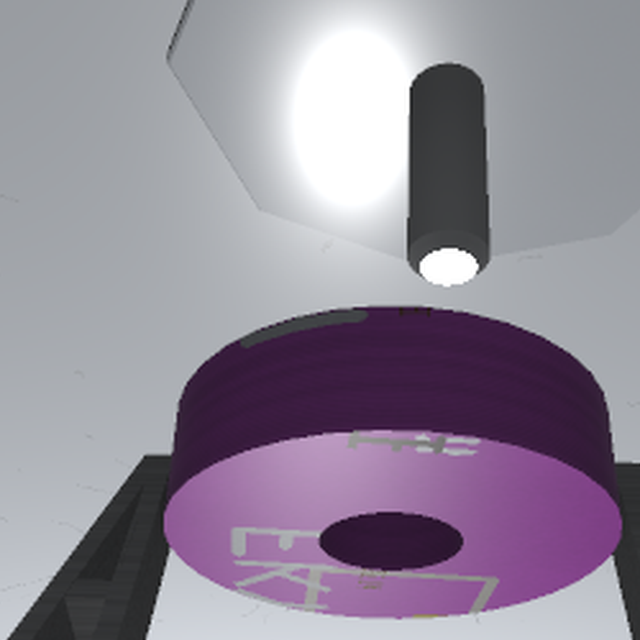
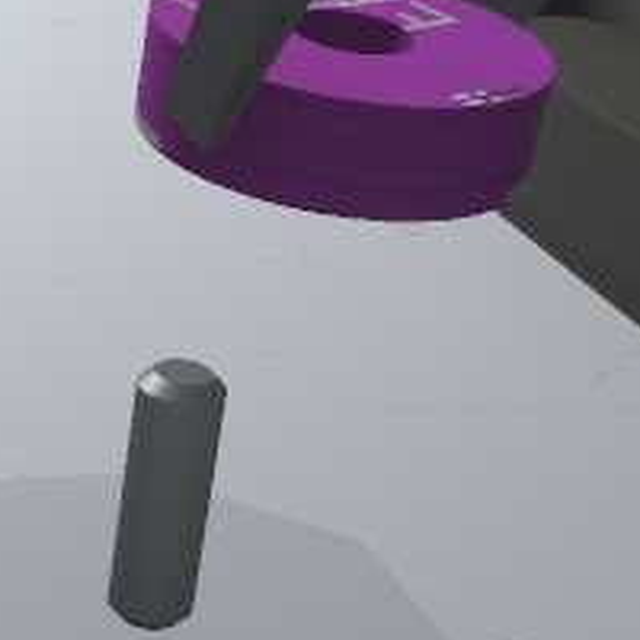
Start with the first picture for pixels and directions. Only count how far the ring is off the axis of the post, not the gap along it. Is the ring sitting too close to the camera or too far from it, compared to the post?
Too close
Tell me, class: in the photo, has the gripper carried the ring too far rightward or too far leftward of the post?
It has carried it too far leftward.
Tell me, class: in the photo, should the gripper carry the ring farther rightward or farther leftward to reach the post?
It should carry it farther rightward.
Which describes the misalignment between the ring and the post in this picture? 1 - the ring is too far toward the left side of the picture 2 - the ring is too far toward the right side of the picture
1
